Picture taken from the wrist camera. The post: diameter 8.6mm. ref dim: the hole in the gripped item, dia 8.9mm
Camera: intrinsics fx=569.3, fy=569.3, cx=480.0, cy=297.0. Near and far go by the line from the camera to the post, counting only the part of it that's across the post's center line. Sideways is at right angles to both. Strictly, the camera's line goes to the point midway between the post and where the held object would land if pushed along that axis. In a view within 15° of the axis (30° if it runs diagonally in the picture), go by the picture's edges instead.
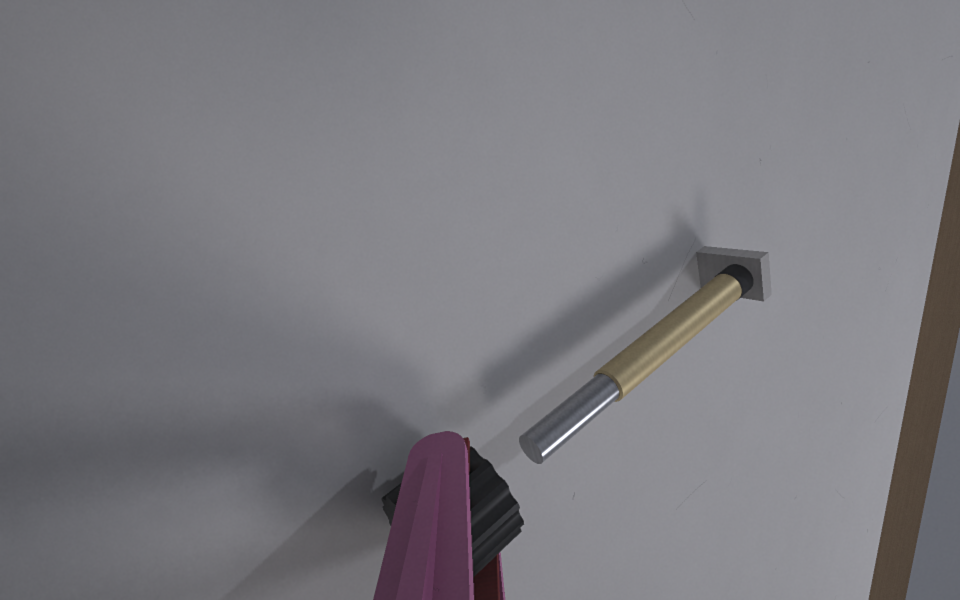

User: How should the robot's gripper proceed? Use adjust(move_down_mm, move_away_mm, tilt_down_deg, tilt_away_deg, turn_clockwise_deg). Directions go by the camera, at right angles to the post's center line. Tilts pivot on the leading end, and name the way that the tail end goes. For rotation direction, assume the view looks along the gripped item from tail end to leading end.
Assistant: adjust(0.0, 0.0, -1, -1, 0)
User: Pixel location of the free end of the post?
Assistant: (530, 449)
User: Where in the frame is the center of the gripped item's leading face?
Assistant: (485, 487)
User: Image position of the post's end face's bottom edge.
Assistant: (541, 463)
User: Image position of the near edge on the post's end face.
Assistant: (536, 444)
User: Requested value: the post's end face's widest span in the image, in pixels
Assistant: 35 px
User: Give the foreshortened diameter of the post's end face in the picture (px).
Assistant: 14 px
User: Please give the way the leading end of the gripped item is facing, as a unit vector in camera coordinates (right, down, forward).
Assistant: [0.74, -0.46, 0.49]
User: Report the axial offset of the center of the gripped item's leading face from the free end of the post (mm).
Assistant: 15.6 mm
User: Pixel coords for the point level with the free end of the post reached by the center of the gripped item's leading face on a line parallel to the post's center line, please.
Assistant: (530, 449)
